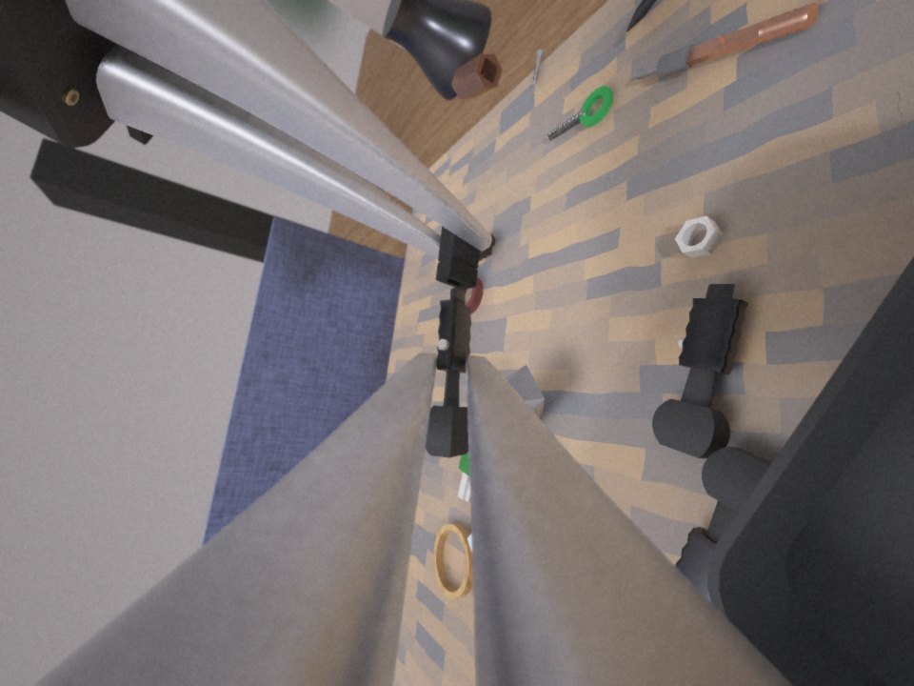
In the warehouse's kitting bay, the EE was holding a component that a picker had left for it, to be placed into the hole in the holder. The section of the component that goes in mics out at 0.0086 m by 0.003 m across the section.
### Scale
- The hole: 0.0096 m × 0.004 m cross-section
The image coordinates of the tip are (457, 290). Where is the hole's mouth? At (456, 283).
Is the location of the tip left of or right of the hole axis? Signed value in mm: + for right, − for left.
0.8
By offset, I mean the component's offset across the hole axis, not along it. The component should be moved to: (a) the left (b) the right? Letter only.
a
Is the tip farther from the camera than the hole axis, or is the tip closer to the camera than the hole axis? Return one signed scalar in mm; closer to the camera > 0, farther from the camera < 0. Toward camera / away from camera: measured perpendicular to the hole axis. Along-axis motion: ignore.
1.7
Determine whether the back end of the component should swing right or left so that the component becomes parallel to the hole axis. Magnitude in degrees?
left, 3.2°
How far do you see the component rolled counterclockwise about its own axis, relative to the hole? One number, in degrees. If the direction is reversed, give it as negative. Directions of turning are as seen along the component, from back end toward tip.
-22.7
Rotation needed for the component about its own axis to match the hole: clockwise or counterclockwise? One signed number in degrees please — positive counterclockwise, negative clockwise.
22.7
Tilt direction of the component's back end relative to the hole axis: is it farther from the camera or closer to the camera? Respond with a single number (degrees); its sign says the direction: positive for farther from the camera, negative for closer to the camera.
1.4
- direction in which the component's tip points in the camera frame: [0.05, -0.99, 0.15]
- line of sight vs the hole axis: 71.3°
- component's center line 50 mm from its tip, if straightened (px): (442, 426)
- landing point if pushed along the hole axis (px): (458, 282)
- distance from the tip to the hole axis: 1.9 mm
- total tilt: 3.4°
